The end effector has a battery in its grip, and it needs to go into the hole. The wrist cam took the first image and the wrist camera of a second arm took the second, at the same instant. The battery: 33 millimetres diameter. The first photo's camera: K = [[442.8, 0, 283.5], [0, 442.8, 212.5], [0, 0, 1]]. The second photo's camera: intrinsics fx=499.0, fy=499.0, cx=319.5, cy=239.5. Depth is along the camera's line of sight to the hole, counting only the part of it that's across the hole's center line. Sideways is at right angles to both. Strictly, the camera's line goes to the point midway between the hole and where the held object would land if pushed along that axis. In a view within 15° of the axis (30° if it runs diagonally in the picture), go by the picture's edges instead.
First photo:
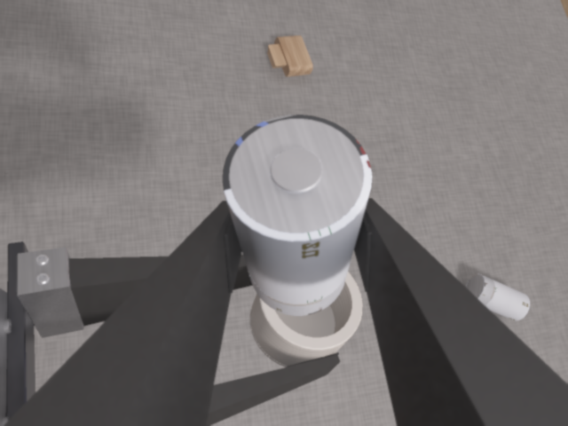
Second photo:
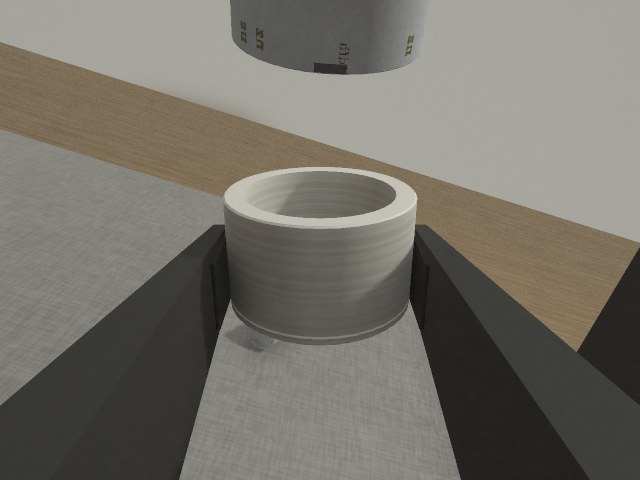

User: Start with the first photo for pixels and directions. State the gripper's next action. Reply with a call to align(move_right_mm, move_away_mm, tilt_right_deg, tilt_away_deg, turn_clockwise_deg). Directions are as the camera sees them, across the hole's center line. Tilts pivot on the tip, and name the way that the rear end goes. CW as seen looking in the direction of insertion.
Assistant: align(9.8, 12.0, 8, 15, 0)
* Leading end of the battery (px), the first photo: [298, 268]
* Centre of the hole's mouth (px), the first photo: [312, 296]
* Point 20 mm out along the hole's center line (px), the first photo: [326, 274]
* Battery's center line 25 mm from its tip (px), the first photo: [297, 238]
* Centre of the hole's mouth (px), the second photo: [319, 191]
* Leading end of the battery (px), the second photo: [327, 39]
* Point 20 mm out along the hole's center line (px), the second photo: [319, 101]
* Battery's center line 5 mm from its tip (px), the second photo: [329, 9]
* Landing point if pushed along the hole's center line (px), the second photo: [326, 214]
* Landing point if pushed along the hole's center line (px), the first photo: [278, 307]

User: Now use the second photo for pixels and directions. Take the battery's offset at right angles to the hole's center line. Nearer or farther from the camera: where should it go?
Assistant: farther

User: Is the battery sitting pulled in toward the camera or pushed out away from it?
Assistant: Pulled in toward the camera, 15 mm.
